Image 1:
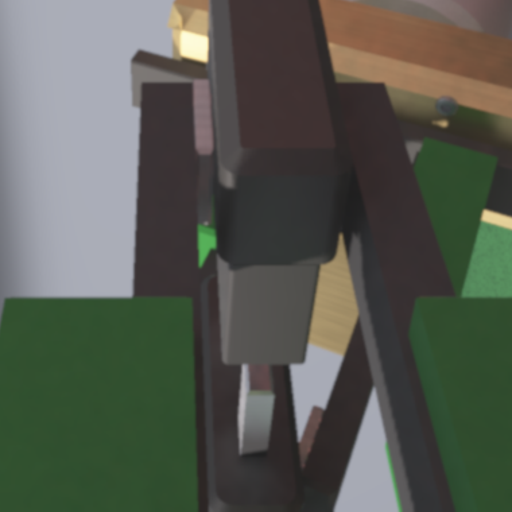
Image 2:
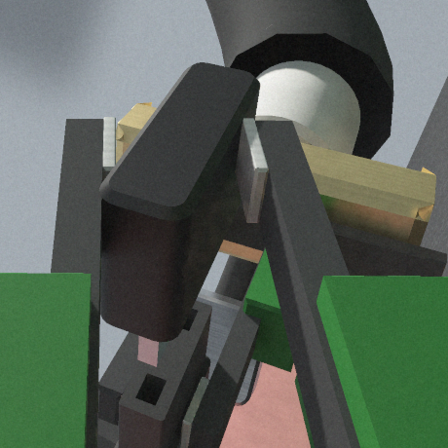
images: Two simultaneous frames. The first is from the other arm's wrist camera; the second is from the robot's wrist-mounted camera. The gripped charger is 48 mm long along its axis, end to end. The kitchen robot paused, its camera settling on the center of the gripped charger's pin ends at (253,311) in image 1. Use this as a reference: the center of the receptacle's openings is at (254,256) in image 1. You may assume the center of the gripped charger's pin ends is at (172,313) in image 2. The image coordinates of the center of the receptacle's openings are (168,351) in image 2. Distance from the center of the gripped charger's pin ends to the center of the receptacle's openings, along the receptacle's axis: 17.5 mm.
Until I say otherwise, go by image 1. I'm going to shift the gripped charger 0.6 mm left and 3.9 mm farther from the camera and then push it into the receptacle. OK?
No. That move goes the wrong way. Move the gripped charger 0.6 mm left and 3.9 mm closer to the camera. Then guide it straight in.

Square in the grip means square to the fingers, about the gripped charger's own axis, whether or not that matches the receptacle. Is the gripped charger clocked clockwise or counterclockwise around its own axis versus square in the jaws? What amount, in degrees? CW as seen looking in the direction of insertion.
clockwise, 24.0 degrees
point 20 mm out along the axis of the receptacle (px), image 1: (247,342)
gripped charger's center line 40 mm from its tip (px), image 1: (241,446)
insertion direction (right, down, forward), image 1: [0.00, -0.76, -0.66]
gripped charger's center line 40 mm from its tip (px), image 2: (185,163)
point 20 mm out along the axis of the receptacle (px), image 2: (173,291)
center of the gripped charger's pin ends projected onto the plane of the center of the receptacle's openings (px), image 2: (167,365)
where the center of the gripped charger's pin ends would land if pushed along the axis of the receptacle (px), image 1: (260,235)
